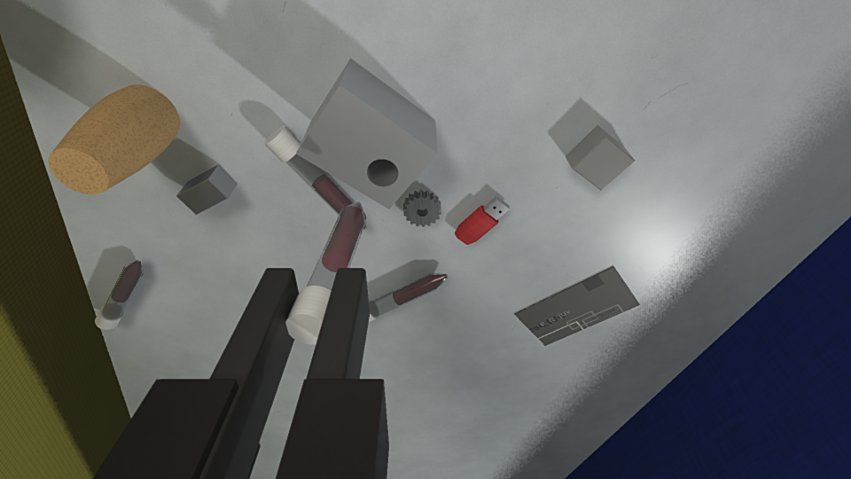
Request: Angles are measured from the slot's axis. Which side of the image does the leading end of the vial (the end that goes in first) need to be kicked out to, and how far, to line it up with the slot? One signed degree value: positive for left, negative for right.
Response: 6°
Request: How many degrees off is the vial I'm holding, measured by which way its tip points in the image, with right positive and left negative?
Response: 6°
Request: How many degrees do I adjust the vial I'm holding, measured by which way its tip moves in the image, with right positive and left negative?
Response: -6°
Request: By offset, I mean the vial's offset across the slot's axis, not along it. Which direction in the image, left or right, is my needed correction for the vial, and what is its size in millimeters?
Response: Right, 9.7 mm
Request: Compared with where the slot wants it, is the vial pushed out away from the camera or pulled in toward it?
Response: Pushed out
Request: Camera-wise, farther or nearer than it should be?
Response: Farther
